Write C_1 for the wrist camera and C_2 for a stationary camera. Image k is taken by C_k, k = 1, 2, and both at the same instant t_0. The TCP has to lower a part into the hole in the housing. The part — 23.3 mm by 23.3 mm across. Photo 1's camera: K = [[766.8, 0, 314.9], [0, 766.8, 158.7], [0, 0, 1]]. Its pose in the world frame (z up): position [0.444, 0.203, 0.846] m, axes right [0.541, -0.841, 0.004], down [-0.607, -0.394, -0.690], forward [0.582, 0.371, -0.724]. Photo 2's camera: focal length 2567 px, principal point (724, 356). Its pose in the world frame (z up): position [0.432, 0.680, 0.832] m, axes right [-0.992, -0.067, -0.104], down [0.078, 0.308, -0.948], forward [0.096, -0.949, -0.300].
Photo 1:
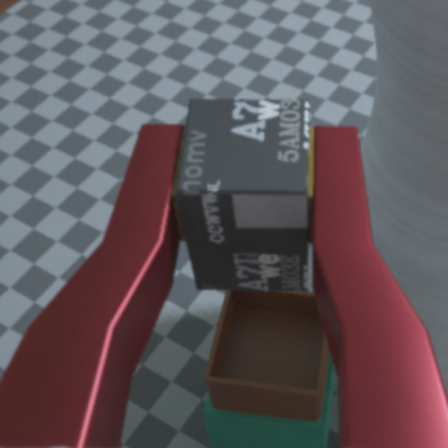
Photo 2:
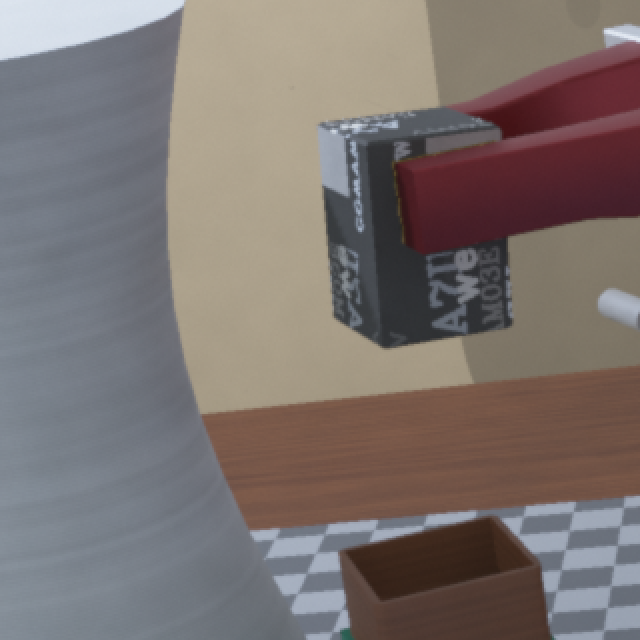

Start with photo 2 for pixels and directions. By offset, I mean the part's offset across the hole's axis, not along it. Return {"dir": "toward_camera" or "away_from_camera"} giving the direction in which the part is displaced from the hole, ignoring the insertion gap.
{"dir": "toward_camera"}
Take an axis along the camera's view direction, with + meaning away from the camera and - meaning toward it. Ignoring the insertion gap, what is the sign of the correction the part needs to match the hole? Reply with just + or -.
+
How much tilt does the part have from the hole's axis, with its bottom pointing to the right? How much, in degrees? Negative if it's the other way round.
-3.8
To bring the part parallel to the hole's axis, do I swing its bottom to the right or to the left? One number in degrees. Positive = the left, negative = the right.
-3.8
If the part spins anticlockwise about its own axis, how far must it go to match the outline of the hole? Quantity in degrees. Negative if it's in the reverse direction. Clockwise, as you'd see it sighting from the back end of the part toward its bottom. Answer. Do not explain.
-7.0
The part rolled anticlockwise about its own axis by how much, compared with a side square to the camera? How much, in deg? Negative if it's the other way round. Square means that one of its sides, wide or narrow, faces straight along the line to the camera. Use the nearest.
20.6
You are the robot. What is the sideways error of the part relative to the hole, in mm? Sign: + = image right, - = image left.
+3.3 mm
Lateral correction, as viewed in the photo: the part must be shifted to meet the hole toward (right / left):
Left
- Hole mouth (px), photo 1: (271, 335)
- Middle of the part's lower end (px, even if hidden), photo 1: (255, 245)
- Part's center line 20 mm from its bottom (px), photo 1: (250, 190)
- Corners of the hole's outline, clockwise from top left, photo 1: (231, 286), (329, 297), (316, 389), (209, 376)
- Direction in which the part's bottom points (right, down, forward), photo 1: [0.00, 0.64, 0.77]
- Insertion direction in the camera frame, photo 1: [0.00, 0.69, 0.72]
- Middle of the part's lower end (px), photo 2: (422, 324)
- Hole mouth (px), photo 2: (437, 557)
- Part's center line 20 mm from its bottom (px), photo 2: (413, 209)
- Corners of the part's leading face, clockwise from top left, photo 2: (338, 321), (458, 301), (508, 328), (384, 349)
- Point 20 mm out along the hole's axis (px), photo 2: (421, 450)
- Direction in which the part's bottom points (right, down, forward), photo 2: [0.04, 0.96, 0.27]
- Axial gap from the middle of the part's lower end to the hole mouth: 42.5 mm
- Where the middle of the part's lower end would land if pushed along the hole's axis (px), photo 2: (456, 556)
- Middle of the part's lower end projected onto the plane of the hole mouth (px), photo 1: (264, 345)
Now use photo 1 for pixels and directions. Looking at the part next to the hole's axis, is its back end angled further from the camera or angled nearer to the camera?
Nearer
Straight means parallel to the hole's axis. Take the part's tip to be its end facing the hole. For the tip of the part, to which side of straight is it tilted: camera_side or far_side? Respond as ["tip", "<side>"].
["tip", "far_side"]
